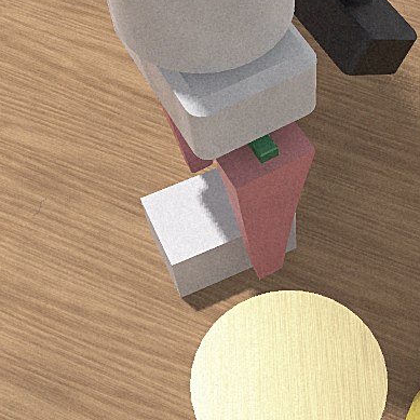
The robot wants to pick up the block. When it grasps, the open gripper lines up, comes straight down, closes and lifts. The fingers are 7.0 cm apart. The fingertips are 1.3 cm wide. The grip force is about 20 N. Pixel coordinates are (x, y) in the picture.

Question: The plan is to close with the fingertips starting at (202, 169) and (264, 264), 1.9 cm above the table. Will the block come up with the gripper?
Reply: Yes
